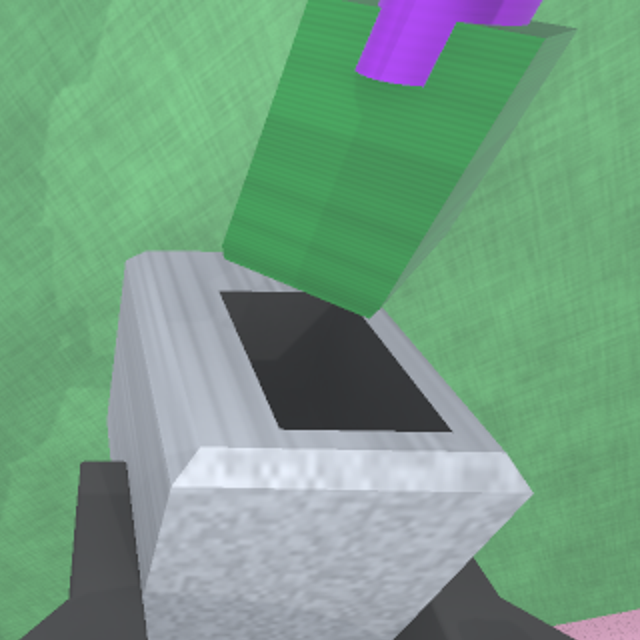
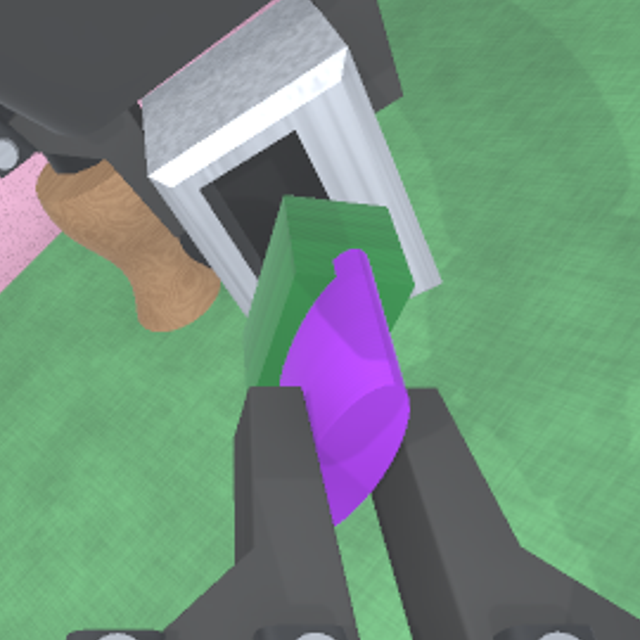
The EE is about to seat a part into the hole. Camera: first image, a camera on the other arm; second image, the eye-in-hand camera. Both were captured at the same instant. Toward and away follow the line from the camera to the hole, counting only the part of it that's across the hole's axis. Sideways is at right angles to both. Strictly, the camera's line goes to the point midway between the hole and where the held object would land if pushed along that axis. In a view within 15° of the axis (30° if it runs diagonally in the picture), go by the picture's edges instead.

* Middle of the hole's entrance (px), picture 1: (317, 350)
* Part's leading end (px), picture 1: (338, 251)
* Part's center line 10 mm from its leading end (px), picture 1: (401, 125)
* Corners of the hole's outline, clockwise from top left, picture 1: (218, 291), (344, 292), (453, 432), (279, 429)
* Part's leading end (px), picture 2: (306, 271)
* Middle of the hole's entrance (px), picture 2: (284, 227)
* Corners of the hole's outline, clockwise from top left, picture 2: (198, 189), (295, 129), (361, 262), (274, 306)
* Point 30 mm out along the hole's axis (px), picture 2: (333, 364)
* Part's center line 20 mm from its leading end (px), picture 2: (325, 374)
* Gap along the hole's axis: 9.0 mm
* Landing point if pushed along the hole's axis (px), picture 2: (294, 237)
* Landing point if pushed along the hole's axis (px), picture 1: (303, 337)
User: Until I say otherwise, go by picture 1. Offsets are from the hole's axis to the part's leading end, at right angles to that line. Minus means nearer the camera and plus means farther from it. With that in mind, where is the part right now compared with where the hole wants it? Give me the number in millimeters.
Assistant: +1.8 mm
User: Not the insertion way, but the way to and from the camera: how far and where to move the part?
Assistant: 1.8 mm closer to the camera
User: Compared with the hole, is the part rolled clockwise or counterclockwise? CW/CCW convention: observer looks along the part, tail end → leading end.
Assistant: Clockwise
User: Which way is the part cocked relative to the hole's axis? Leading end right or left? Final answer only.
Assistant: Left
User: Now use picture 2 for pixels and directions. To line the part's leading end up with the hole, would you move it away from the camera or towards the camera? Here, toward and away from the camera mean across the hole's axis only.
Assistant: Towards
